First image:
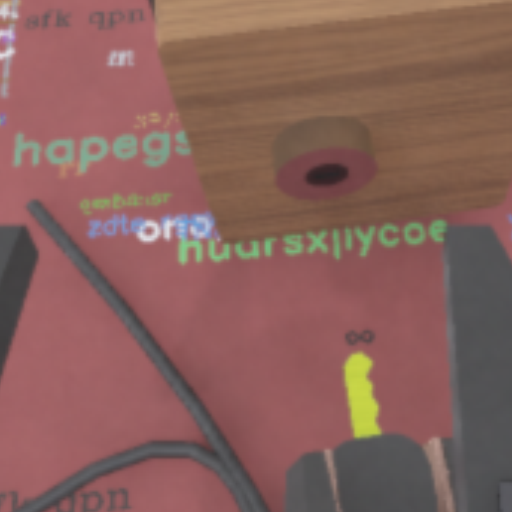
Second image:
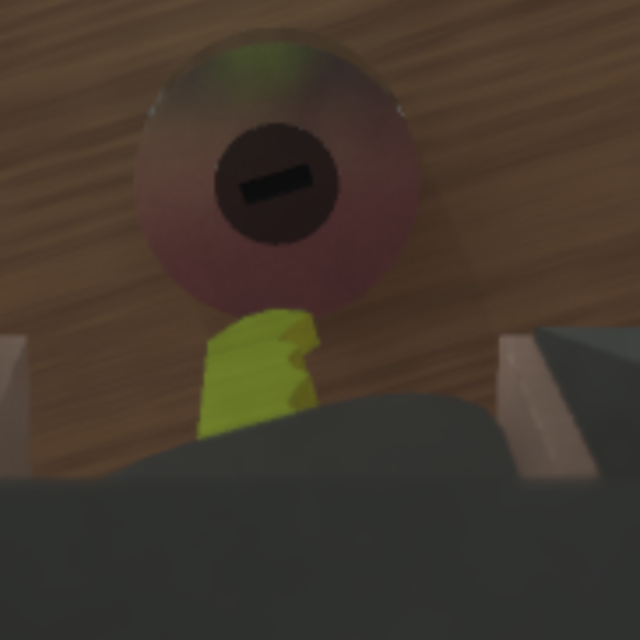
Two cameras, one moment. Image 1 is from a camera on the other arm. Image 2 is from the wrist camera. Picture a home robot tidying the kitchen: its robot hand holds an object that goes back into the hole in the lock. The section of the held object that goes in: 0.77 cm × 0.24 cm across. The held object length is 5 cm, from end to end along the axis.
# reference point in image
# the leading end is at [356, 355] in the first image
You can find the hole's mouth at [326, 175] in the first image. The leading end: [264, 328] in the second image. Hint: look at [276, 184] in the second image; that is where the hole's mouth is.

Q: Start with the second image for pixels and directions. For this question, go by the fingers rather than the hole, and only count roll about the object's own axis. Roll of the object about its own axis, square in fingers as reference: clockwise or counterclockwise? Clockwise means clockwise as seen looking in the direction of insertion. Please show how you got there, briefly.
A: Across its leading end, its midline runs from [249, 332] to [279, 324]
Square in the fingers, that would run from [248, 328] to [280, 328]
So it's rolled about 16° counterclockwise
Answer: Counterclockwise
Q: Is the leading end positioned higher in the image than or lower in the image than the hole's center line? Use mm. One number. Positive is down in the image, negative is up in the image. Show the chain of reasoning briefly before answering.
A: Leading end at [264, 328], hole at [276, 184]
Gap along the axis ≈ 58.2 mm
Pushed straight in, it lands at [264, 151]
Its miss has a component of 33.0 px up in the image
Scale that way ≈ 8.98 px/mm
Offset = 33.0 / 8.98 = 3.7 mm
Answer: -3.7
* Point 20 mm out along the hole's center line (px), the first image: [336, 234]
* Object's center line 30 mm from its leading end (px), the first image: [375, 469]
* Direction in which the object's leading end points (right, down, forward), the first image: [-0.17, -0.88, 0.45]
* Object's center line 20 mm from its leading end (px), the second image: [263, 437]
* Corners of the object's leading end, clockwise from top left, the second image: [244, 317], [274, 308], [284, 339], [254, 347]
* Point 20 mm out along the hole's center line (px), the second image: [278, 234]
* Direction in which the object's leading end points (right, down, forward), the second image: [0.00, -0.13, 0.99]
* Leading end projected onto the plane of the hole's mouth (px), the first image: [326, 168]
